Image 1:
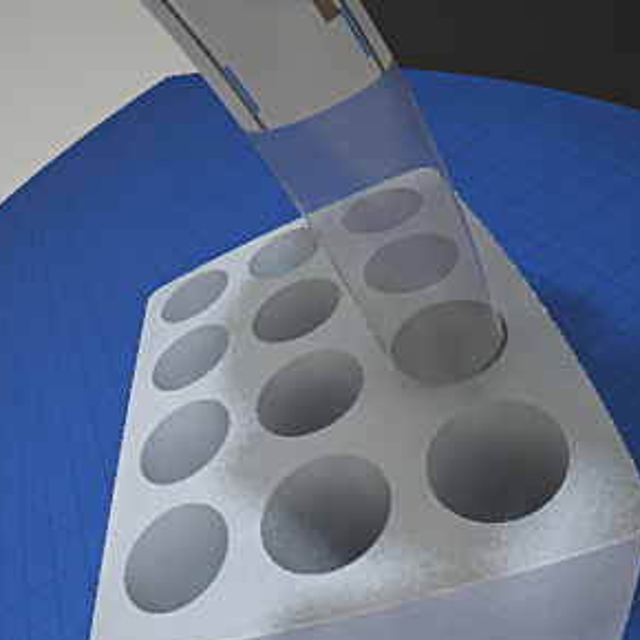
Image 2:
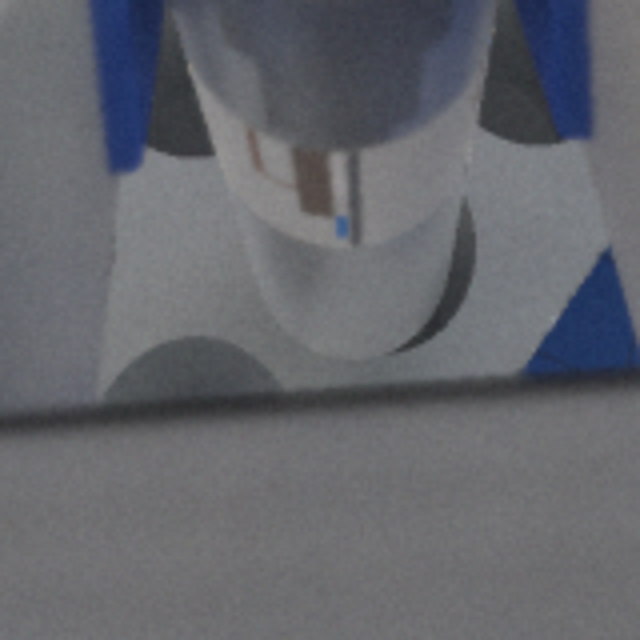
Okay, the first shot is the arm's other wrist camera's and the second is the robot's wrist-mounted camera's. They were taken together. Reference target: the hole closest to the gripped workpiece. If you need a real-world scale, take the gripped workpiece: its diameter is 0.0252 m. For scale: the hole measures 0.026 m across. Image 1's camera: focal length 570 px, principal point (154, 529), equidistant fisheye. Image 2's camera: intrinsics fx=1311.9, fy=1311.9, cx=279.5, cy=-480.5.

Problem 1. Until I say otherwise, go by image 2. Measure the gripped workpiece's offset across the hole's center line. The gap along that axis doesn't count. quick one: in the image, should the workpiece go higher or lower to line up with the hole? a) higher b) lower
a
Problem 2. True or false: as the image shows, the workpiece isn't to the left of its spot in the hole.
False
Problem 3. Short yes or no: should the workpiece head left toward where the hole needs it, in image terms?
No
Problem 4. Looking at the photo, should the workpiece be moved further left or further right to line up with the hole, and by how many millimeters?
Further right, 3.3 mm
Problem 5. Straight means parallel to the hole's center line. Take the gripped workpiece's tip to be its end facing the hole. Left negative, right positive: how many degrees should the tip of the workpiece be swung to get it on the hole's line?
-3°
